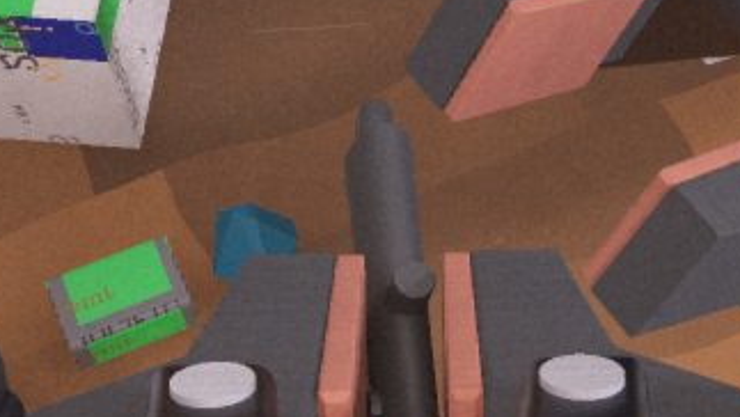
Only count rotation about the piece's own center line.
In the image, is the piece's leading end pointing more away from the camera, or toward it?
away
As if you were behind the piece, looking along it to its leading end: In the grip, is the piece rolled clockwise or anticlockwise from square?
clockwise
